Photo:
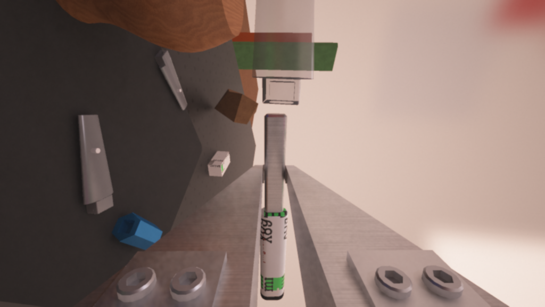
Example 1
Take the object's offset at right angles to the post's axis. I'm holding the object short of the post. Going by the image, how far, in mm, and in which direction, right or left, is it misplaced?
2.6 mm, right

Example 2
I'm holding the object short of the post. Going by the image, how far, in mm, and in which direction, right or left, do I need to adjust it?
2.6 mm, left
